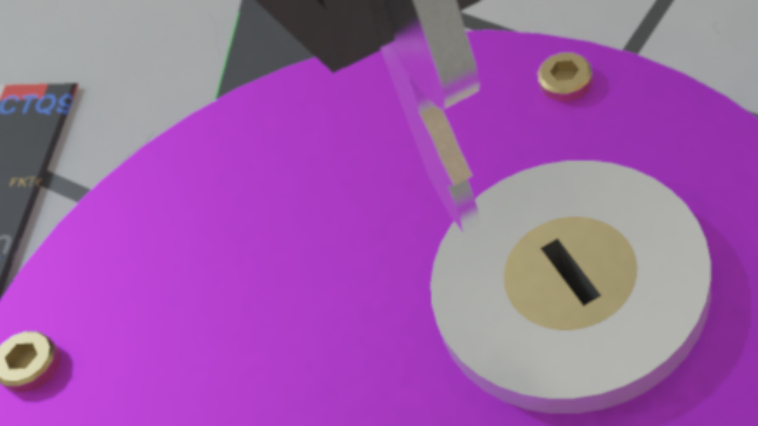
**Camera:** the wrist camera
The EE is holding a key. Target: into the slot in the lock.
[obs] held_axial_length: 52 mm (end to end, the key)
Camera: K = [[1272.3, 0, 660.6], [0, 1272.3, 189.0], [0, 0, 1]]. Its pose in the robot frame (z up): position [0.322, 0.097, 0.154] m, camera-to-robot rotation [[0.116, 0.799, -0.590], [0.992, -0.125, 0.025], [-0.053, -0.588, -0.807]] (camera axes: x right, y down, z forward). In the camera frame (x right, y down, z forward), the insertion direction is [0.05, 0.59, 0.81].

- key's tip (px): [465, 220]
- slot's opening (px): [570, 271]
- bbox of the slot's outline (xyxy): [539, 238, 601, 306]
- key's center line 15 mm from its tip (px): [426, 111]
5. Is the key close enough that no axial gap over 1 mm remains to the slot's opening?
no
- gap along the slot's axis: 18.4 mm
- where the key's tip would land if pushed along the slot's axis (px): [495, 316]
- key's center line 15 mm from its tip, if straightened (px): [435, 122]
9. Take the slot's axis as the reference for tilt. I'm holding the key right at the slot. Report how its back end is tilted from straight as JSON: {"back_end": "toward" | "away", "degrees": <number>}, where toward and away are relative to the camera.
{"back_end": "away", "degrees": 6.0}
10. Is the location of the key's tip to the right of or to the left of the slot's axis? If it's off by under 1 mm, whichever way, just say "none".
left
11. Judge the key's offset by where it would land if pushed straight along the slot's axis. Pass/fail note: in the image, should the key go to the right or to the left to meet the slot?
To the right
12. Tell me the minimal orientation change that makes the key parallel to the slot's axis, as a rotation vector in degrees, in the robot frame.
[-3, 6, 0]
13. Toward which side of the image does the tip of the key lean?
Right
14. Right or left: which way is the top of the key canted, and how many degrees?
Left, 1.9 degrees
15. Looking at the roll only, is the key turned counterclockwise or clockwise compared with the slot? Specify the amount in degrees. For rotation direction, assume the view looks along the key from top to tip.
0.0°
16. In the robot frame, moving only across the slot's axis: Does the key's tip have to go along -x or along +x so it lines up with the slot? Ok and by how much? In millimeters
-x, 4.6 mm
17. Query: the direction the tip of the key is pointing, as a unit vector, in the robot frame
[0.10, 0.05, -0.99]
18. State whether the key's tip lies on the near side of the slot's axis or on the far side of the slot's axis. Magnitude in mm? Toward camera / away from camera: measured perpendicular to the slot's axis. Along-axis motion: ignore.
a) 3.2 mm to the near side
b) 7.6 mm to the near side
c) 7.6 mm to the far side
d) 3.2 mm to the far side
a
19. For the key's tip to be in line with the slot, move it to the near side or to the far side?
far side
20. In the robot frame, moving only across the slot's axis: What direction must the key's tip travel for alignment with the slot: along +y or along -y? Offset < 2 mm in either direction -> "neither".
+y
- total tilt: 6.3°
